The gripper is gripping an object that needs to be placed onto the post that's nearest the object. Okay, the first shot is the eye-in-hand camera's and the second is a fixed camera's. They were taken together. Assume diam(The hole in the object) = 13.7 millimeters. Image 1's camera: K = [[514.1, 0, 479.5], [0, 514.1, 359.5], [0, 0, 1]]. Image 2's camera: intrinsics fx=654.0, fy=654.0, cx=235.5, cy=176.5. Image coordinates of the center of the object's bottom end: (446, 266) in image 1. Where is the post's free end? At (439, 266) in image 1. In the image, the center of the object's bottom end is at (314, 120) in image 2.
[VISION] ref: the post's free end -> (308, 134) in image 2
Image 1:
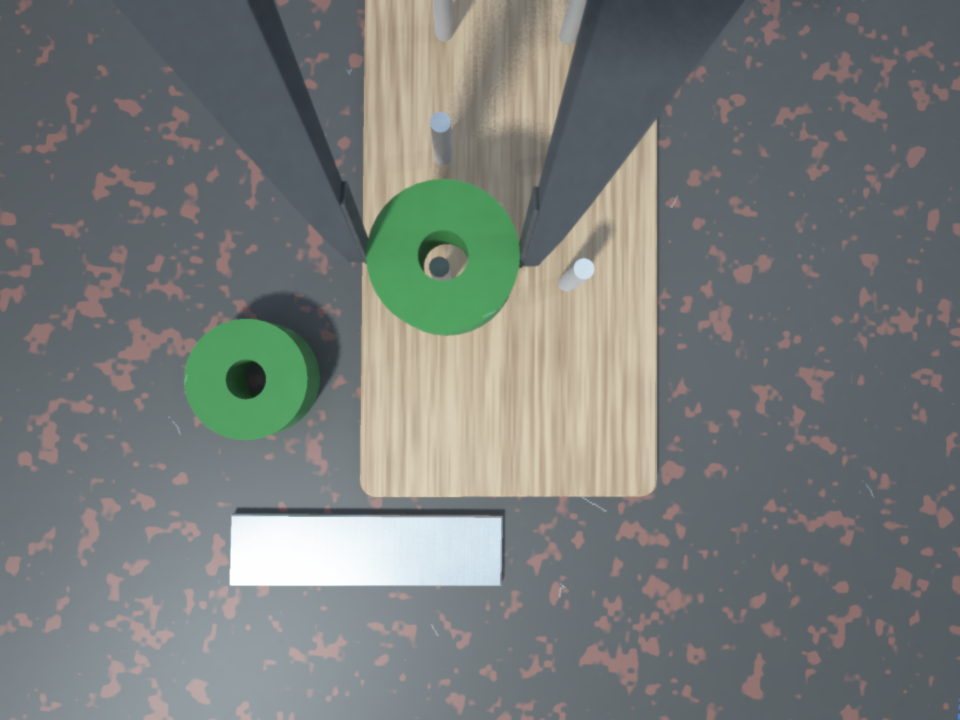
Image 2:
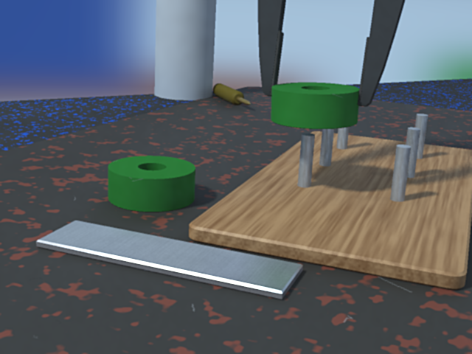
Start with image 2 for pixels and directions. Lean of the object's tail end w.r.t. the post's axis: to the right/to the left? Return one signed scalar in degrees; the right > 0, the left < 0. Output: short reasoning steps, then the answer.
Leading end at (314, 120)
10 mm back along its center line: (314, 100)
If it were straight, that would be at (315, 100)
The difference has a component of 0.8 px to the left
At about 2.1 px/mm, that's 0.8 / 2.1 = 0.4 mm
Its tail end leans asin(0.4 / 10) = 2° that way, so its leading end points to the right
Final answer: -2
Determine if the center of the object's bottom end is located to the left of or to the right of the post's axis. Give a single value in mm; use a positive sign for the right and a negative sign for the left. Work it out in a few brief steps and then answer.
Leading end at (314, 120), post at (308, 134)
Gap along the axis ≈ 7.3 mm
Pushed straight on, it lands at (312, 135)
Its miss has a component of 4.6 px to the right
Scale that way ≈ 2.06 px/mm
Offset = 4.6 / 2.06 = 2.2 mm
Final answer: 2.2
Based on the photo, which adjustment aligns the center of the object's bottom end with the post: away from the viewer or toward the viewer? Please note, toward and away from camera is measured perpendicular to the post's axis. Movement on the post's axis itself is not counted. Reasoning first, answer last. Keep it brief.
Leading end at (314, 120), post at (308, 134)
Gap along the axis ≈ 7.3 mm
Pushed straight on, it lands at (312, 135)
Its miss has a component of 0.9 px toward the viewer
Scale that way ≈ 0.43 px/mm
Offset = 0.9 / 0.43 = 2.1 mm
Final answer: Away
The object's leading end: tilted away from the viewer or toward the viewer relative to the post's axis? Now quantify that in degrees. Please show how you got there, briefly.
If it were straight, the object would be seen about 79° from end-on
It's seen about 79° from end-on
Its tail end leans 79 - 79 = 0°
Final answer: 0°
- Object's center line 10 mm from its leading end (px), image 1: (444, 260)
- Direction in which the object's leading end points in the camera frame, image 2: [-0.01, 0.96, 0.27]
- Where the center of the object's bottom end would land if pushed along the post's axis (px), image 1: (447, 271)
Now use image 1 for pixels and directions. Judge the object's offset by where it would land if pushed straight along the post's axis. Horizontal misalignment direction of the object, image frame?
right
